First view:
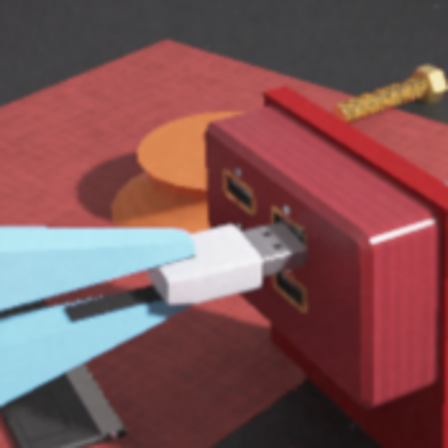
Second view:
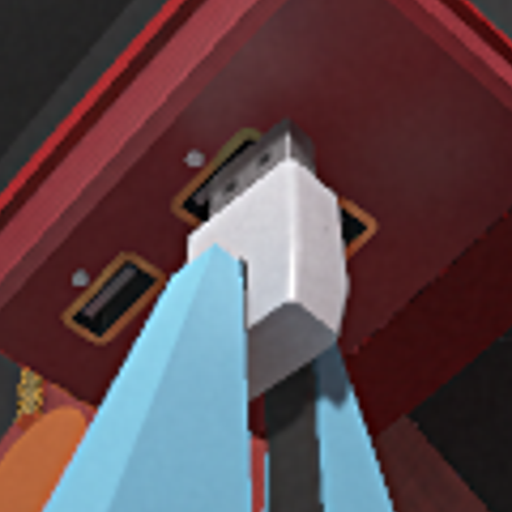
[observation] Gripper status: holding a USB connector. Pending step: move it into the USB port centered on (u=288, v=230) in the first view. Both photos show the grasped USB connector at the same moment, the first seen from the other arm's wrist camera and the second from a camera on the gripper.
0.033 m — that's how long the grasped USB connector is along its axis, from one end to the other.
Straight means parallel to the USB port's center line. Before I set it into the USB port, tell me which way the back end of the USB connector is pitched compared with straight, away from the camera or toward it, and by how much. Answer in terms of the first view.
Away from the camera by 3°
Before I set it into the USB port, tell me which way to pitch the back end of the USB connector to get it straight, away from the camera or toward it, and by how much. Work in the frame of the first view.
Toward the camera by 3°
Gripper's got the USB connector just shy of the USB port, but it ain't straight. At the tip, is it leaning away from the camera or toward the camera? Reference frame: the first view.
Toward
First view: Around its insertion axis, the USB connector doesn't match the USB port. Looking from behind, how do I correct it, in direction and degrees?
Counter-clockwise by 4°
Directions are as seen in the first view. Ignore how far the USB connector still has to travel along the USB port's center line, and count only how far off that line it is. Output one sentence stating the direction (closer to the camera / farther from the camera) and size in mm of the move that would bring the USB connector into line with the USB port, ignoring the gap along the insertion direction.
Move it 4.5 mm farther from the camera.
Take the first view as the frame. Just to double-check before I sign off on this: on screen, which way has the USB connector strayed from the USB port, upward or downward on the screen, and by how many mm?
Downward, 3.1 mm
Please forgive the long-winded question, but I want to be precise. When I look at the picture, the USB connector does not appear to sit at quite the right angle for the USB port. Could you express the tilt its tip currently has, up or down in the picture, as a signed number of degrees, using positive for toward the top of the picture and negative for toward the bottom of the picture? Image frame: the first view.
-3°
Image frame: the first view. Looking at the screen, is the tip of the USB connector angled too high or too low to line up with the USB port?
Too low
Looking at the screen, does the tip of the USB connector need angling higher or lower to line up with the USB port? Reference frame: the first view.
Higher
